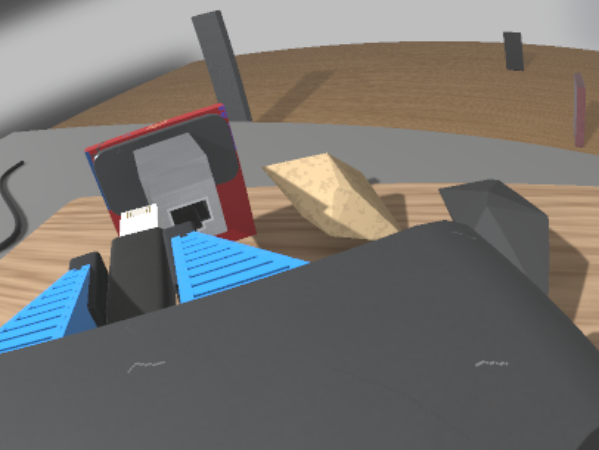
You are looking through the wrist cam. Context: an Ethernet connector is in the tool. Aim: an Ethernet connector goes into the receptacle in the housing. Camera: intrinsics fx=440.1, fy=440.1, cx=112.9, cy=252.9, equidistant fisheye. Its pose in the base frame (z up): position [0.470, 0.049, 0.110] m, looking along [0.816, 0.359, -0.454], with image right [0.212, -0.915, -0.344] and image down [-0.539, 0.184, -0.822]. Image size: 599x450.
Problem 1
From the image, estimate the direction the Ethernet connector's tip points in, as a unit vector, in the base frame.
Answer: [0.98, 0.11, 0.17]
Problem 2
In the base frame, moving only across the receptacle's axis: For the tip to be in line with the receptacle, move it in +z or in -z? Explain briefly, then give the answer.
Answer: Move right ≈ 14.9 mm, along [0.25, -0.97, -0.01]
Move away from the camera ≈ 5.9 mm, along [0.00, 0.01, -1.00]
z: 14.9 × -0.01 + 5.9 × -1.0 = -6.0 mm
Final answer: -z
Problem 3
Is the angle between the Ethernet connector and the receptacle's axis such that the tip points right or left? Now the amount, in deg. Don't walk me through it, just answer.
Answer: right, 8°
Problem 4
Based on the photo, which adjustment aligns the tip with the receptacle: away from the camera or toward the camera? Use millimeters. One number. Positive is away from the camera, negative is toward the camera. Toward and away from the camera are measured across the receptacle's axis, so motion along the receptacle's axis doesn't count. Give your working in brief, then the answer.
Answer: Tip at (142, 216), receptacle at (190, 214)
Gap along the axis ≈ 2.4 mm
Pushed straight in, it lands at (141, 213)
Its miss has a component of 16.7 px toward the camera
Scale that way ≈ 2.84 px/mm
Offset = 16.7 / 2.84 = 5.9 mm
Final answer: 5.9
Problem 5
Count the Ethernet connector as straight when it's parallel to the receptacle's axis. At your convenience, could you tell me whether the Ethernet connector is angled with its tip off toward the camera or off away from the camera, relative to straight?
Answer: Toward
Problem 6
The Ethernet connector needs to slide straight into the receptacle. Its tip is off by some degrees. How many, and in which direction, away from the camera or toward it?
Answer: 10 degrees, toward the camera.
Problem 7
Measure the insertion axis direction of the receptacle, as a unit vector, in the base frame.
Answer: [0.97, 0.25, 0.00]
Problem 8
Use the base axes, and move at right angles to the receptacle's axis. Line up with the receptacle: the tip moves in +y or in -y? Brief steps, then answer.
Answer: Move right ≈ 14.9 mm, along [0.25, -0.97, -0.01]
Move away from the camera ≈ 5.9 mm, along [0.00, 0.01, -1.00]
y: 14.9 × -0.97 + 5.9 × 0.01 = -14.4 mm
Final answer: -y
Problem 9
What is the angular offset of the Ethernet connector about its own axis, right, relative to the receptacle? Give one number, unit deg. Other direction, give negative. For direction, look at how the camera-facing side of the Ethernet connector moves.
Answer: 0
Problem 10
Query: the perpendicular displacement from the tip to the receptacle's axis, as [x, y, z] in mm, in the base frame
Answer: [3.7, -14.4, -6.1]
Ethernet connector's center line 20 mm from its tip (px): (142, 258)
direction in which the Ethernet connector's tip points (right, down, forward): [0.05, -0.65, 0.76]
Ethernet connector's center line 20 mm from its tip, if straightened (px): (147, 245)
